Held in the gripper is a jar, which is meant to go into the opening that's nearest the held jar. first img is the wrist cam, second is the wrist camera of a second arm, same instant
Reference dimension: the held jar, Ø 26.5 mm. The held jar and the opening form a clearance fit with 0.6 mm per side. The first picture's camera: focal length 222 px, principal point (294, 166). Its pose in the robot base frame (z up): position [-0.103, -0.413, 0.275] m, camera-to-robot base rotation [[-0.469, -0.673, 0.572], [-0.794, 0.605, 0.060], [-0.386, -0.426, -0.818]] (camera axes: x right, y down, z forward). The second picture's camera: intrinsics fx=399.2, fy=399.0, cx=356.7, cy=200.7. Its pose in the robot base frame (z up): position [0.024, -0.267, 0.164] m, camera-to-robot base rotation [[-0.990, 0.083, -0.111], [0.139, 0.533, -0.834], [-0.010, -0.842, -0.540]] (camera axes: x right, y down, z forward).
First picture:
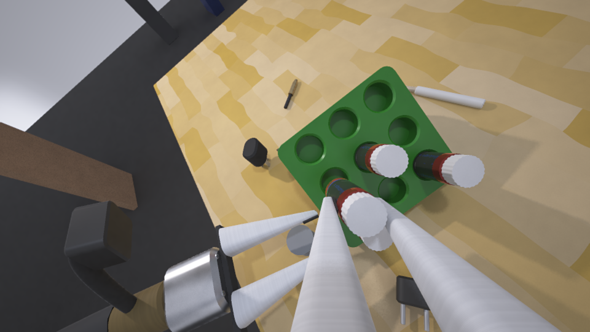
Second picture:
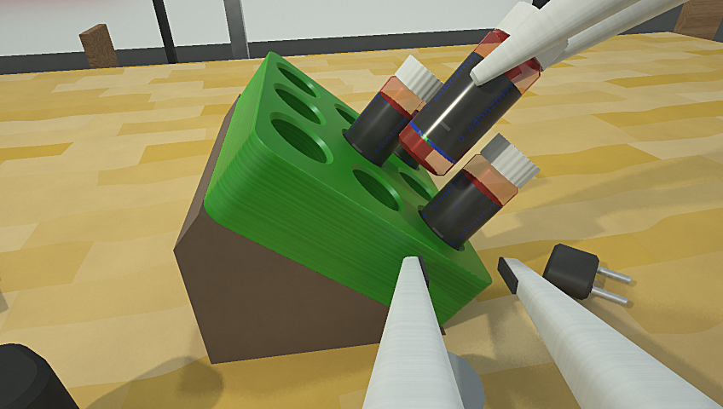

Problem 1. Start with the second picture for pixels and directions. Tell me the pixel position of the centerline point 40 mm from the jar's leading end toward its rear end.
(486, 84)
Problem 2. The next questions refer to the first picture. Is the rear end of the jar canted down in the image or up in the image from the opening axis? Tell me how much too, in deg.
0°
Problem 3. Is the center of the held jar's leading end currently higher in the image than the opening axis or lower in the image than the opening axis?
lower
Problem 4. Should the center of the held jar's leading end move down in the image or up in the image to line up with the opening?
up
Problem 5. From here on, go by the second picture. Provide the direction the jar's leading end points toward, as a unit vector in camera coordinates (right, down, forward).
[-0.64, 0.71, 0.31]
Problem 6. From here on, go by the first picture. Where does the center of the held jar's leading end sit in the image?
(339, 192)
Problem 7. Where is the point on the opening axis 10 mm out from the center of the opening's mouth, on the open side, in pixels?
(337, 184)
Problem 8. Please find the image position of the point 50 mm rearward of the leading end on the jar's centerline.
(356, 208)
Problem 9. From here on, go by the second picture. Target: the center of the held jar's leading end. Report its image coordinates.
(418, 158)
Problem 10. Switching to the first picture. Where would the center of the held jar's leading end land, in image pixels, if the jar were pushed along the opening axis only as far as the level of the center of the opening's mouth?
(335, 187)
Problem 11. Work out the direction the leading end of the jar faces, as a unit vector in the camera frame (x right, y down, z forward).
[-0.04, -0.10, 0.99]
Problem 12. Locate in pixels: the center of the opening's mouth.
(335, 182)
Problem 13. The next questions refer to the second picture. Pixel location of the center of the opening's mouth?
(378, 186)
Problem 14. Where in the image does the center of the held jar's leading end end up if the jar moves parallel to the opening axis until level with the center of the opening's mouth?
(385, 194)
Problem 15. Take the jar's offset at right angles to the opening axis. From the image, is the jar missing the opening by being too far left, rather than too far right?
No
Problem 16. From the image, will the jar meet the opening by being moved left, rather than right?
Yes
